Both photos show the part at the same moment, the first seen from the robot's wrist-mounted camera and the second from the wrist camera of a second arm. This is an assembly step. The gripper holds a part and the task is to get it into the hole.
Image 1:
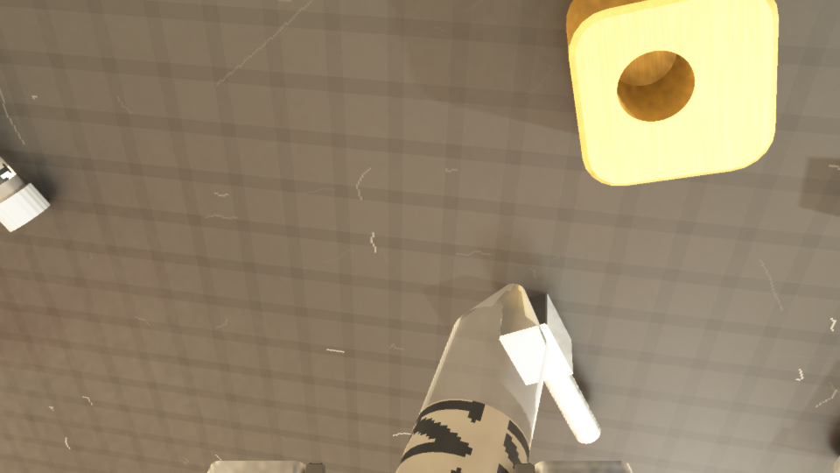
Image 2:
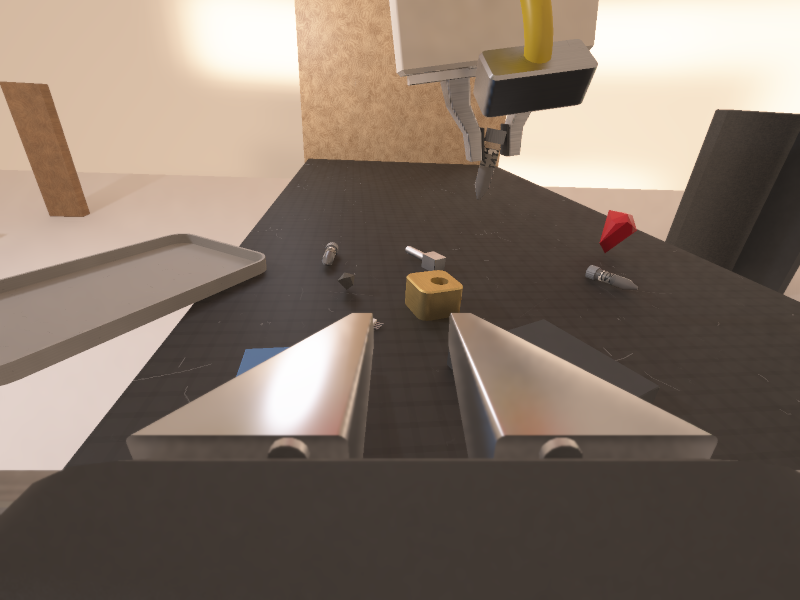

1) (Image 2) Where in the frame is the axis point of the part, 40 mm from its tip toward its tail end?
[493, 143]
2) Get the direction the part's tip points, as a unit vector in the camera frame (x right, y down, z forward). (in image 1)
[0.29, -0.53, 0.80]
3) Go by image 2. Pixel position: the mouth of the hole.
[439, 280]
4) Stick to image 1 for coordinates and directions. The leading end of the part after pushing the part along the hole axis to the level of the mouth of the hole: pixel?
[528, 101]
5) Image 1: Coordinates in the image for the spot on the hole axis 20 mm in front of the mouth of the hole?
[671, 126]
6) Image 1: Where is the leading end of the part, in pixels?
[514, 292]
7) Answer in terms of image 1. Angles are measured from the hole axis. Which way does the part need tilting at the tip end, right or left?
Left
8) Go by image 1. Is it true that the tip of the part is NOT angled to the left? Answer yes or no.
yes
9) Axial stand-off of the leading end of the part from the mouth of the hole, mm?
66.0 mm
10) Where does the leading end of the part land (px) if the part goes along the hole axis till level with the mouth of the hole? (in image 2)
[467, 278]
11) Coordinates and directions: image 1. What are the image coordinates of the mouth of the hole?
[655, 87]
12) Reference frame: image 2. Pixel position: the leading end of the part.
[478, 199]
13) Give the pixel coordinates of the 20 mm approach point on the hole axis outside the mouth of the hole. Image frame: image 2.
[441, 258]
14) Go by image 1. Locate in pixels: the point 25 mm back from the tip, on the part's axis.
[469, 448]
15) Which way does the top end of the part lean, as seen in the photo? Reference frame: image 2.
Right
